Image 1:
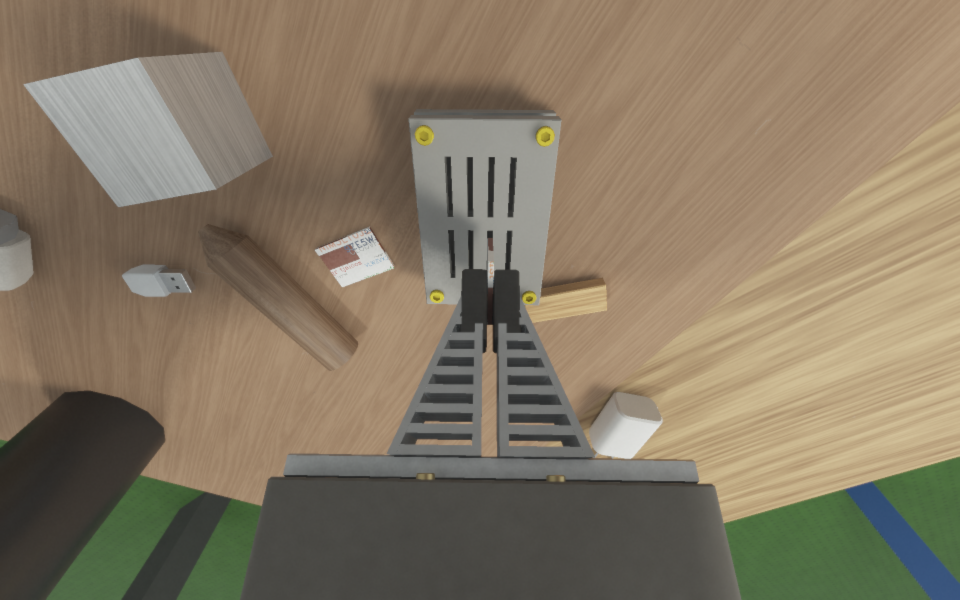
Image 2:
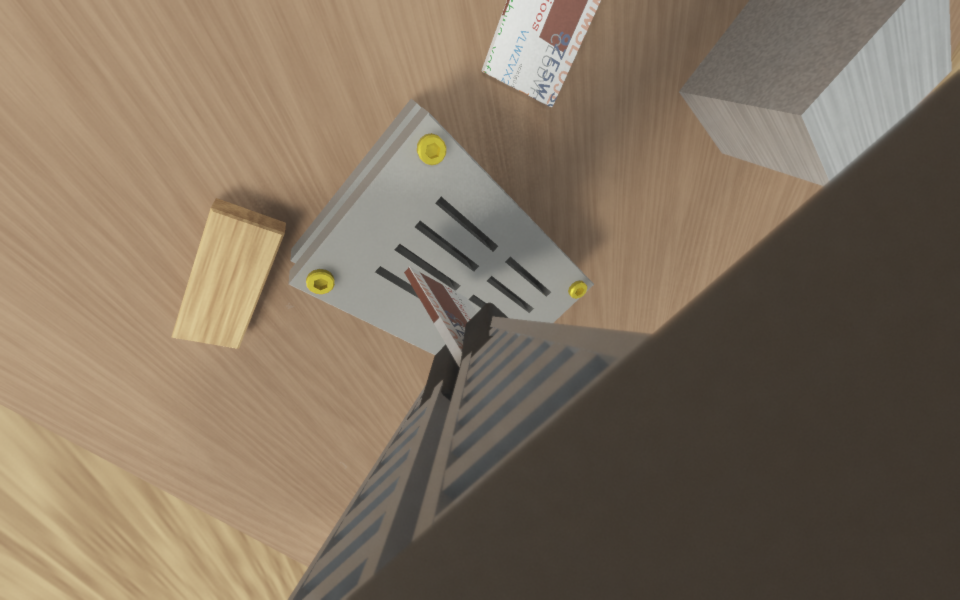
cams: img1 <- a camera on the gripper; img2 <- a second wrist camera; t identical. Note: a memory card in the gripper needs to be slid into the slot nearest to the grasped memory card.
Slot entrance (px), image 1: x=489, y=255
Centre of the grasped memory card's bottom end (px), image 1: x=489, y=265
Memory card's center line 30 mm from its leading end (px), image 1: x=490, y=292
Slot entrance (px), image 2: x=429, y=269
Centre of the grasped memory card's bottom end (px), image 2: x=437, y=285
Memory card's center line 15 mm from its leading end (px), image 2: x=462, y=323
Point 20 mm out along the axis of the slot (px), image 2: x=449, y=309
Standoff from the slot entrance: 8.9 mm
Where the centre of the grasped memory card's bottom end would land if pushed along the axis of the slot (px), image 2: x=429, y=269
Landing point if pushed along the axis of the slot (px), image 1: x=489, y=255
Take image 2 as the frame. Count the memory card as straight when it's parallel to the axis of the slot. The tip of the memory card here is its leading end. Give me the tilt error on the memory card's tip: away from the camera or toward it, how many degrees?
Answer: Toward the camera, 11°
